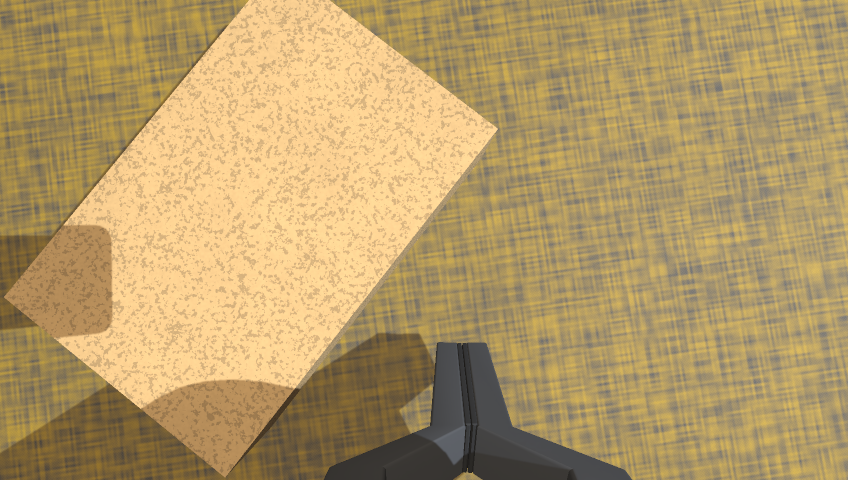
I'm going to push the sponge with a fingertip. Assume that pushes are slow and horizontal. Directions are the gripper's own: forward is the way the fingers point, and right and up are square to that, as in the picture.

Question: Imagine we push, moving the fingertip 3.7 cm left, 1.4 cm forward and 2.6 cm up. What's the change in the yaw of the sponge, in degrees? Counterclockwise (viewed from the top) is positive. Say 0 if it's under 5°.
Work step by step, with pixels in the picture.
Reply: The push goes from (460, 365) to (322, 252).
In the picture, it goes mostly left.
The center of mass is at (275, 218).
The push's line passes through the center of mass.
Pushing left, through the center of mass, slides it with almost no turn.
Answer: 0
